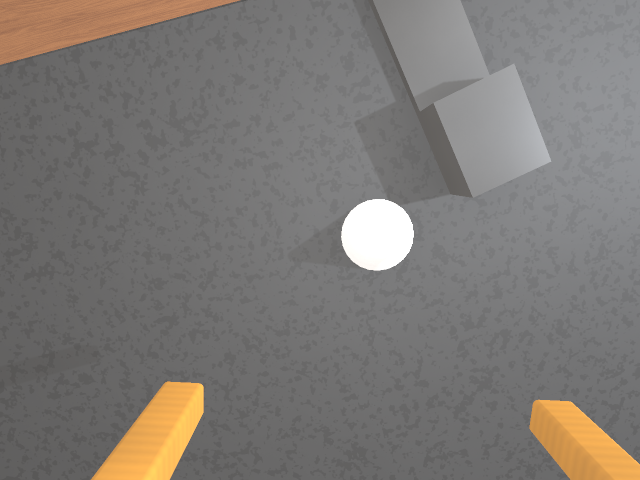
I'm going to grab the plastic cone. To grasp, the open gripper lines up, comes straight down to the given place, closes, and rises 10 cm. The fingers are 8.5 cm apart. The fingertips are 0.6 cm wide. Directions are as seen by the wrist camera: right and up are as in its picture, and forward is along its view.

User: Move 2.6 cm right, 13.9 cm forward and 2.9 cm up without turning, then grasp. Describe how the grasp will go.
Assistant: It slips out as the fingers close.
